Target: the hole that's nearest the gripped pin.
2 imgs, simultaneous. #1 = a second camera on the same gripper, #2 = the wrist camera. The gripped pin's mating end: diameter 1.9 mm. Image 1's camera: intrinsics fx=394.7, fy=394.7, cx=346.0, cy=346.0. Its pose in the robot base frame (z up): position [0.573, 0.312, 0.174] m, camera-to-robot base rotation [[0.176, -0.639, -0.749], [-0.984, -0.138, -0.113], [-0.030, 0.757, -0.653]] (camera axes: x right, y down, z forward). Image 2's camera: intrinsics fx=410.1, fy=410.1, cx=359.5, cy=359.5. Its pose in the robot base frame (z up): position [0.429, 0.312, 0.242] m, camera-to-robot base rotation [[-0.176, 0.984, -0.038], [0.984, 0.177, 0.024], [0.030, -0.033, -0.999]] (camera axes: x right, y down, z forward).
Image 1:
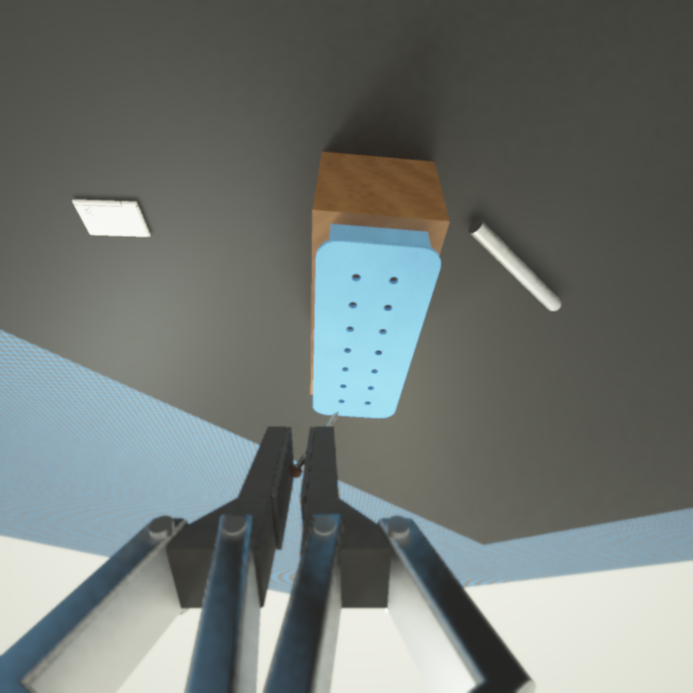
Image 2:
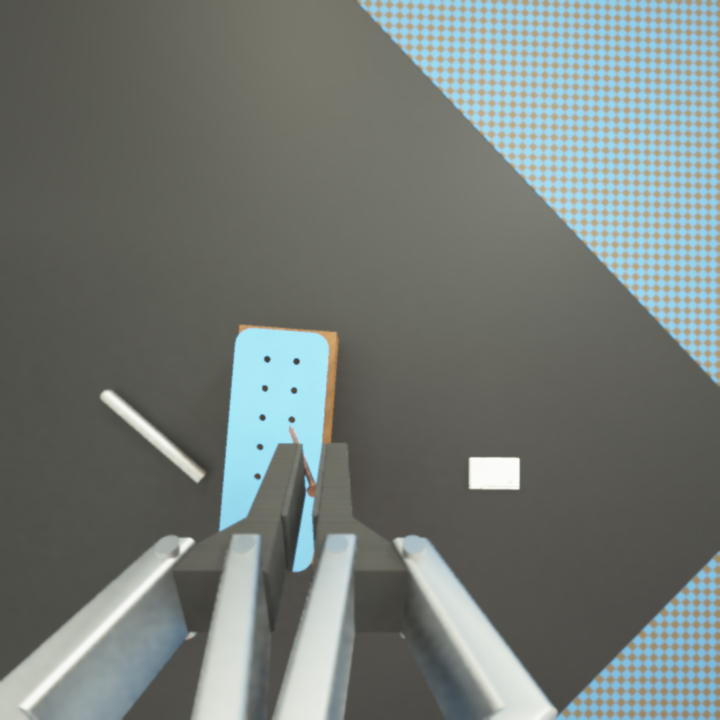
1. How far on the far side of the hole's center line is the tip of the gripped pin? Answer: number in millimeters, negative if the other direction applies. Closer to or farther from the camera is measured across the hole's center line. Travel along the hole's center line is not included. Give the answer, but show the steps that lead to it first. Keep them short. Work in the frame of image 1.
Tip at [338, 411], hole at [345, 369]
Gap along the axis ≈ 19.1 mm
Pushed straight in, it lands at [340, 369]
Its miss has a component of 0.3 px away from the camera
Scale that way ≈ 1.56 px/mm
Offset = 0.3 / 1.56 = 0.2 mm
Final answer: 0.2
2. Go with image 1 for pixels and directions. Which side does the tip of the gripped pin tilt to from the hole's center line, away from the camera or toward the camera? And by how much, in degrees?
away, 26°
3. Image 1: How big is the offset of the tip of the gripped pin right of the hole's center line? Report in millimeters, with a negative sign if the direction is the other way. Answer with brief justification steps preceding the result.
Tip at [338, 411], hole at [345, 369]
Gap along the axis ≈ 19.1 mm
Pushed straight in, it lands at [340, 369]
Its miss has a component of 4.9 px left
Scale that way ≈ 2.56 px/mm
Offset = 4.9 / 2.56 = 1.9 mm
Final answer: -1.9
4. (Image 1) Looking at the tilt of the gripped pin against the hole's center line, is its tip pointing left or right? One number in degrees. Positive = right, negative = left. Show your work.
Tip at [338, 411]
30 mm back along its center line: [300, 463]
If it were straight, that would be at [334, 495]
The difference has a component of 33.5 px left
At about 3.31 px/mm, that's 33.5 / 3.31 = 10.1 mm
Its back end leans asin(10.1 / 30) = 20° that way, so its tip points right
Final answer: 20
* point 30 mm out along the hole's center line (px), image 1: [342, 439]
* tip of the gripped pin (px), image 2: [289, 425]
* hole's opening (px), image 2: [291, 419]
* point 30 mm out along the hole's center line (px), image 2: [278, 430]
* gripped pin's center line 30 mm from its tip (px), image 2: [311, 481]
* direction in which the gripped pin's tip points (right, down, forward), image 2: [-0.35, -0.39, 0.85]
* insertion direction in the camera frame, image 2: [-0.03, 0.03, 1.00]
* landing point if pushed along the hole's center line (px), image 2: [296, 419]
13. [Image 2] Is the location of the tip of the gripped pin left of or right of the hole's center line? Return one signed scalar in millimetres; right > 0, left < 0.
1.9
